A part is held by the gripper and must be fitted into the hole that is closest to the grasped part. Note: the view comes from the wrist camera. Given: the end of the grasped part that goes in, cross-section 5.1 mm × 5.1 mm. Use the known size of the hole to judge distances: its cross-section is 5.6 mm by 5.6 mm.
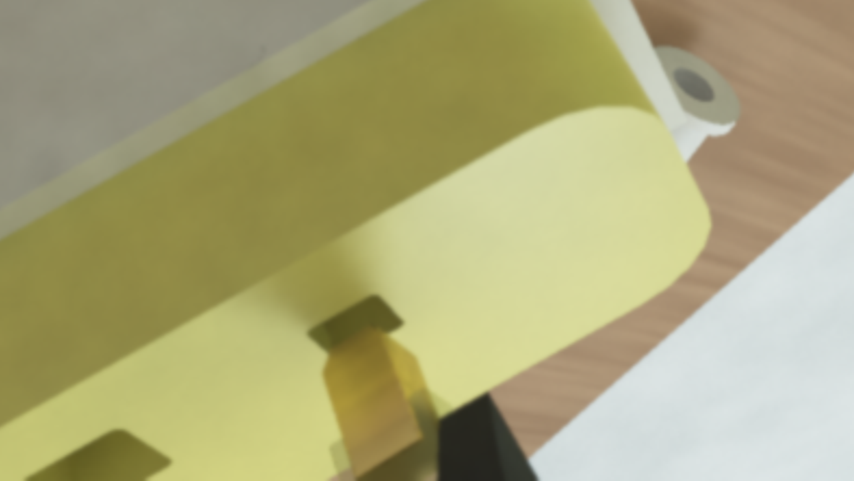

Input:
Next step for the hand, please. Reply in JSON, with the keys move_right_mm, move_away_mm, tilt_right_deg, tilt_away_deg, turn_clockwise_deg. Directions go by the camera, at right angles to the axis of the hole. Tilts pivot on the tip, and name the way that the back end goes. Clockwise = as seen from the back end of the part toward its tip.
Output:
{"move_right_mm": 0.0, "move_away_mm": -0.1, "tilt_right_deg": 0, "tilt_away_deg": 0, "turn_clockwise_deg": 5}
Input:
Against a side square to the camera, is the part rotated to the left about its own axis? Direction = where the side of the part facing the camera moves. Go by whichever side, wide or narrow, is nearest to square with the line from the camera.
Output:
Yes
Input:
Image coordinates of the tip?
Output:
(362,345)
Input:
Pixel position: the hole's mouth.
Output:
(356,328)
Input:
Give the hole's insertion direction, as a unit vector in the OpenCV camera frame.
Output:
[-0.34, -0.63, 0.70]
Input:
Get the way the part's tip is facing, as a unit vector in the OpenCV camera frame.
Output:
[-0.34, -0.63, 0.70]
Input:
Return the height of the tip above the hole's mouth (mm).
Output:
1.3
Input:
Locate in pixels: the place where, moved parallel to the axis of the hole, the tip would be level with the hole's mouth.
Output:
(357,328)
